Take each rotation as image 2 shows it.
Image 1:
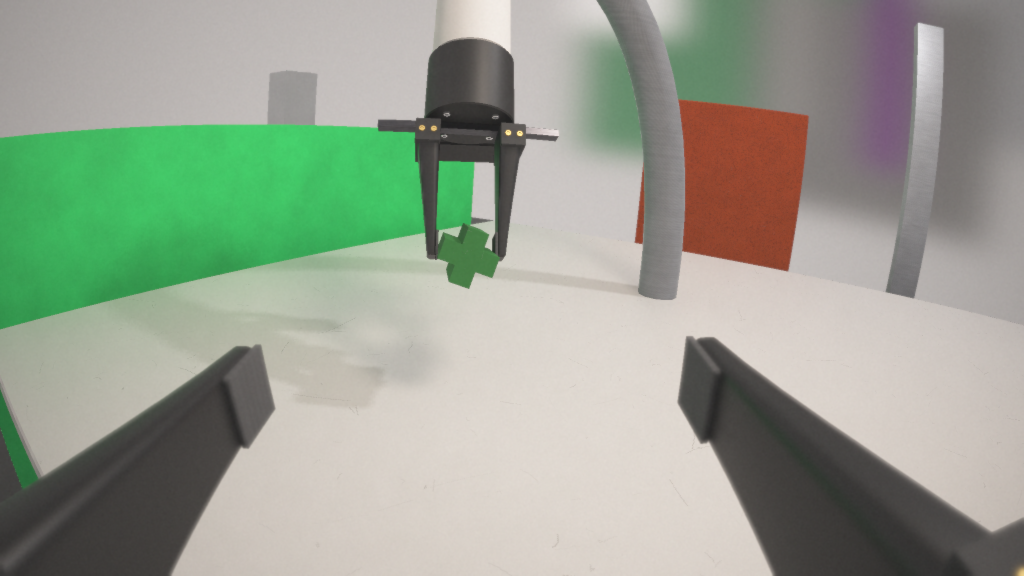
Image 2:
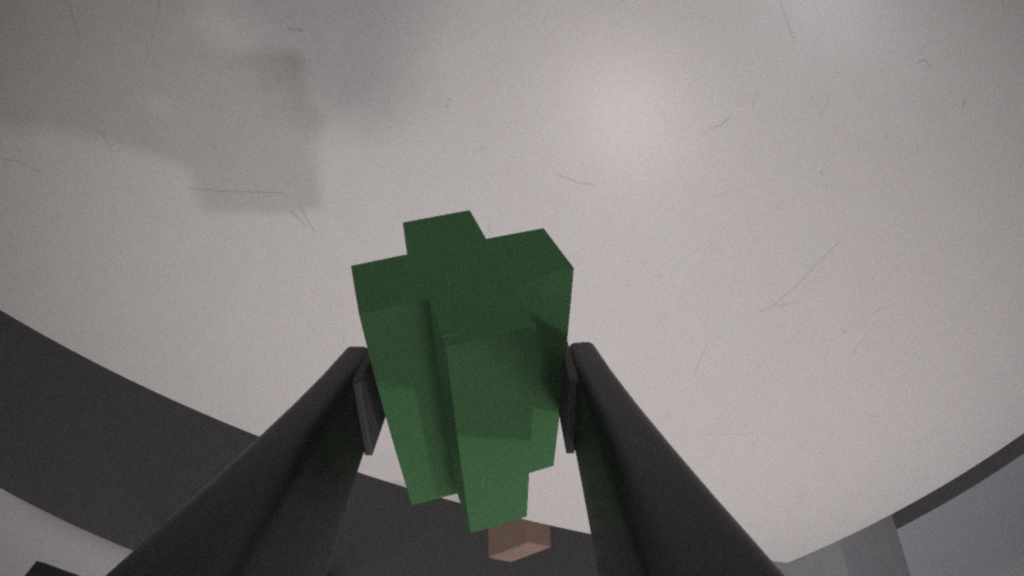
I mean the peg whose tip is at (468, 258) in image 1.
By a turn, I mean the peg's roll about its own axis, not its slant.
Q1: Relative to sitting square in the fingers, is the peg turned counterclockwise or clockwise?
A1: Counterclockwise
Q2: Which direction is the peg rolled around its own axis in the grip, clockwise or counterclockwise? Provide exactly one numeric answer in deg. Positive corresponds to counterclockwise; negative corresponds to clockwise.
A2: 17.8
